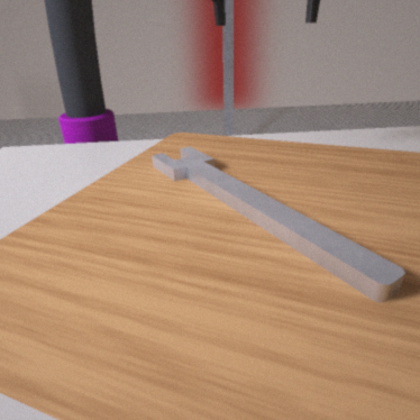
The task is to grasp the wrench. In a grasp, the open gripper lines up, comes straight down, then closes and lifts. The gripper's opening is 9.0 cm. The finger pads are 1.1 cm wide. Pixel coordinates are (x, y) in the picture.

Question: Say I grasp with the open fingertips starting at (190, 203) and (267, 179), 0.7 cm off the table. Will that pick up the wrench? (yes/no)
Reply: yes
